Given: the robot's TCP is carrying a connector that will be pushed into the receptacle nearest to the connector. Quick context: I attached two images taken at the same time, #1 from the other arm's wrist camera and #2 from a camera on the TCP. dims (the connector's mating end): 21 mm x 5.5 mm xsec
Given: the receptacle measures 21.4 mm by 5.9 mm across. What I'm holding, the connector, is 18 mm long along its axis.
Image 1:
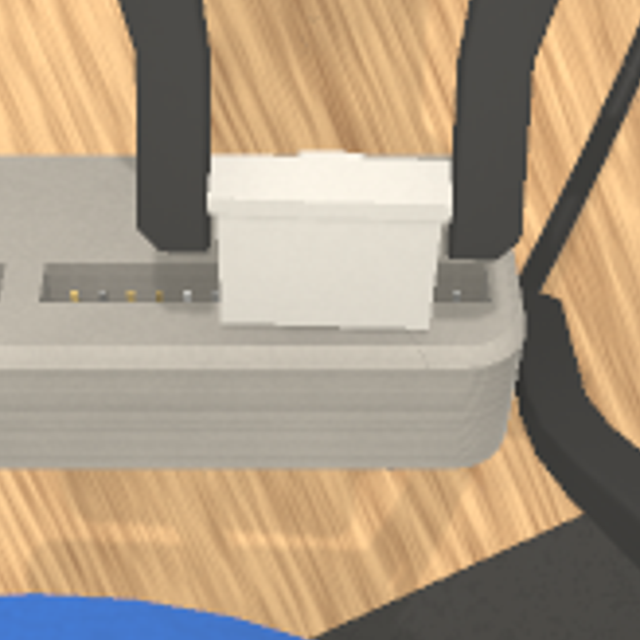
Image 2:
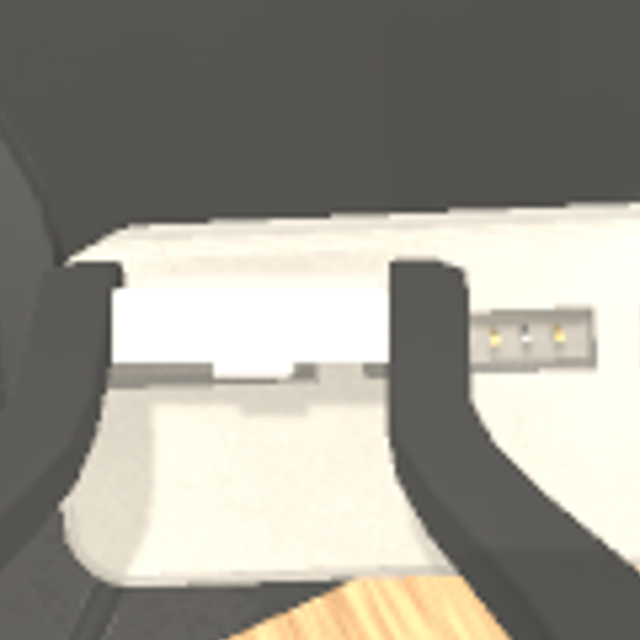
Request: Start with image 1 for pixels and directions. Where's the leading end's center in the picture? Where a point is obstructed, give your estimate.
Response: [325, 308]
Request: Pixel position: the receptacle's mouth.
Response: [386, 282]
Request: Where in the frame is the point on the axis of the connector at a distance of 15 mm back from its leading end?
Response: [329, 200]
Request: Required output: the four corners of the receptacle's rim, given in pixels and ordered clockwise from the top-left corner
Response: [285, 262], [485, 262], [491, 302], [285, 302]
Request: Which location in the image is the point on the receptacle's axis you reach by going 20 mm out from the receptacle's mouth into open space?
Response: [398, 131]
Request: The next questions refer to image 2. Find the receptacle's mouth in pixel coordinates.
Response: [201, 354]
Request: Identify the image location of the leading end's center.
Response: [269, 305]
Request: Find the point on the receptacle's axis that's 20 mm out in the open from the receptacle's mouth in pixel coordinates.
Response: [172, 393]
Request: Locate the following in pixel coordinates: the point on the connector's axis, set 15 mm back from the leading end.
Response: [253, 323]
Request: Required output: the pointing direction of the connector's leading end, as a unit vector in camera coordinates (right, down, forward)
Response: [0.04, -0.11, 0.99]
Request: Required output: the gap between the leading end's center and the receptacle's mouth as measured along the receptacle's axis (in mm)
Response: 0.7 mm
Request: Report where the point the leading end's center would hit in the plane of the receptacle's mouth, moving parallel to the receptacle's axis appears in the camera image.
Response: [270, 304]
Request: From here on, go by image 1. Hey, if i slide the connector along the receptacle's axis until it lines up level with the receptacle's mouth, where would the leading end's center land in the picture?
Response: [325, 312]
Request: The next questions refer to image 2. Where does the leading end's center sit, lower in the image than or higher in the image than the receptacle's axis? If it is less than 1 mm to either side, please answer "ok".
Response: higher
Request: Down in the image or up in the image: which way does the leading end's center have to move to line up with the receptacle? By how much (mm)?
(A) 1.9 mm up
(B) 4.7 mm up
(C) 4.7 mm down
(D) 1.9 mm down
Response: C
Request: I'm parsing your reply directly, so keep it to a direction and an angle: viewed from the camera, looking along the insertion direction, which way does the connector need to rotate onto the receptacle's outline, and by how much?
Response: counterclockwise 2°
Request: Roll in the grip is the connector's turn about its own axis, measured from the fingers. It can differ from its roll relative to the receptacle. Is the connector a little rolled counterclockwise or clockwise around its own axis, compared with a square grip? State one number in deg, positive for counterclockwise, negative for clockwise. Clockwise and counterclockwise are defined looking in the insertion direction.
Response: 0
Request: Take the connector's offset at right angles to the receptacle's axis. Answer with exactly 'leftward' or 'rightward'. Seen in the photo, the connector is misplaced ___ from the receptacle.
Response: rightward
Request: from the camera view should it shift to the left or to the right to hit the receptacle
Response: to the left
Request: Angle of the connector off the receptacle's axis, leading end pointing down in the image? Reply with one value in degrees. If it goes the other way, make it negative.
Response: 2
